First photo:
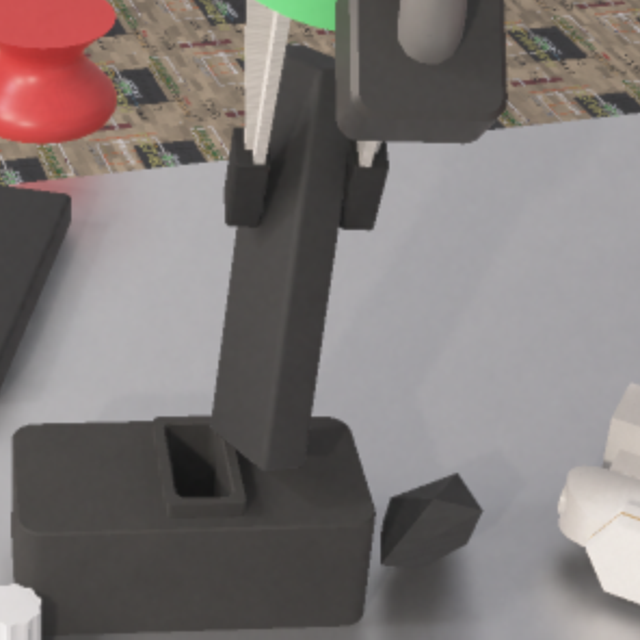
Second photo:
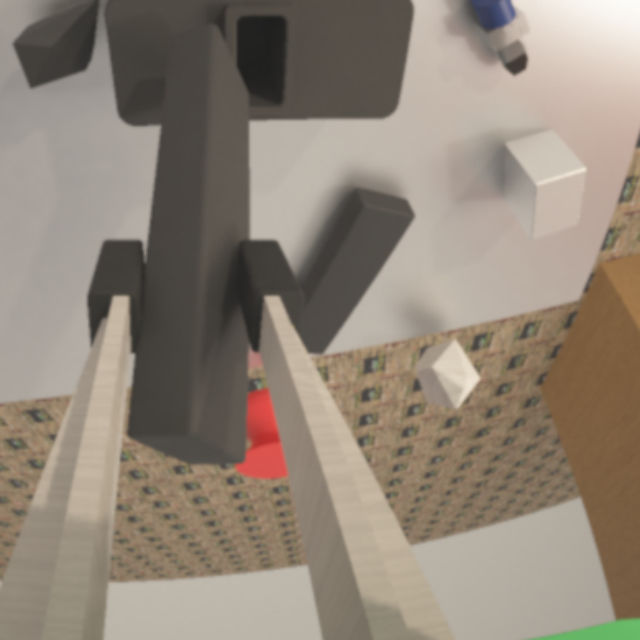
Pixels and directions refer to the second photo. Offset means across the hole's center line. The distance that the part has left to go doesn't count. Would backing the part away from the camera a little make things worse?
No
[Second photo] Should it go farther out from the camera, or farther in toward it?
Farther out from the camera, 6.5 mm.
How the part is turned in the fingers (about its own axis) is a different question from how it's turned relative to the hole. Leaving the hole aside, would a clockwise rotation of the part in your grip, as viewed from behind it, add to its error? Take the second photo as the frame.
No
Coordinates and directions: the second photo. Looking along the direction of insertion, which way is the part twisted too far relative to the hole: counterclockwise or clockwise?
counterclockwise
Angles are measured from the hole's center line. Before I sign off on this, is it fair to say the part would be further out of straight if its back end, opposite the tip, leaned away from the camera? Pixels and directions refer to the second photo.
Yes
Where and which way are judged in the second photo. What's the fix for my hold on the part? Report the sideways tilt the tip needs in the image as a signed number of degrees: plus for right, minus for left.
-10°
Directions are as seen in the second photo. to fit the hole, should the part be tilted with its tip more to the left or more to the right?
left
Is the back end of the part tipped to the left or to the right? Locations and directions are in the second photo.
left
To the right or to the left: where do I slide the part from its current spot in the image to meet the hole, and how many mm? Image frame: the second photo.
To the right, 16.2 mm
